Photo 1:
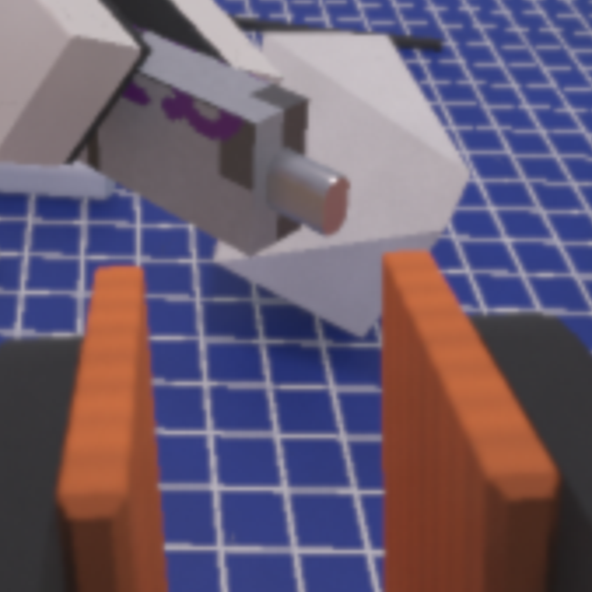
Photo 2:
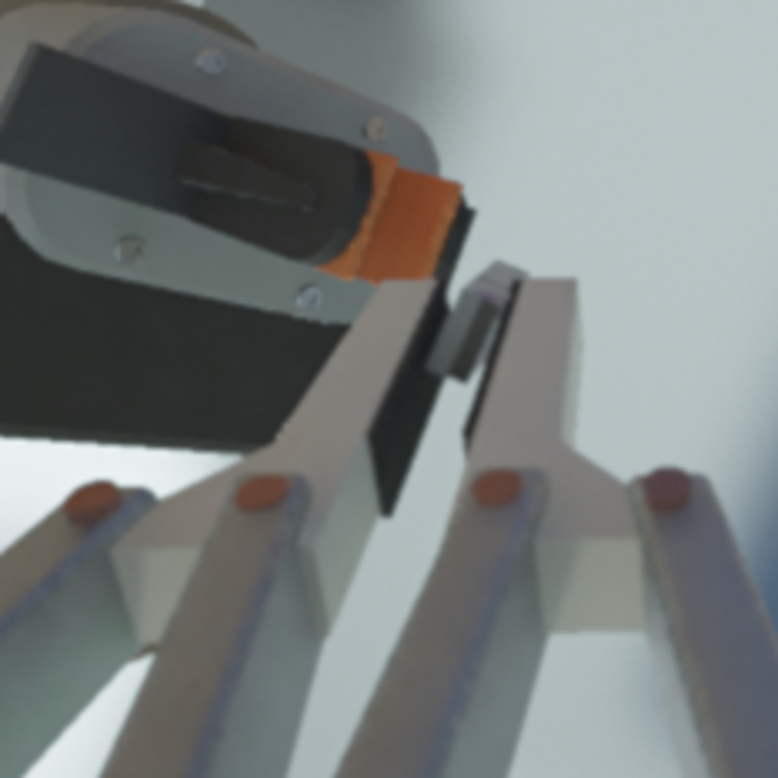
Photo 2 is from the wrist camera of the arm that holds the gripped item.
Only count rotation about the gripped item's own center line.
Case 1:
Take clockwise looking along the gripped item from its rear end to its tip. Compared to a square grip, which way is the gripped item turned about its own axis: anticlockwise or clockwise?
Clockwise
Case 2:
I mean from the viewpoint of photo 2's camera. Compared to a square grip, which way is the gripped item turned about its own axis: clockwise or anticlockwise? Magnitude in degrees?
25° clockwise
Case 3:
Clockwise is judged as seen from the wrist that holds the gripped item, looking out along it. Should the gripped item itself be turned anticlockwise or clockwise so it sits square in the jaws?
Anticlockwise
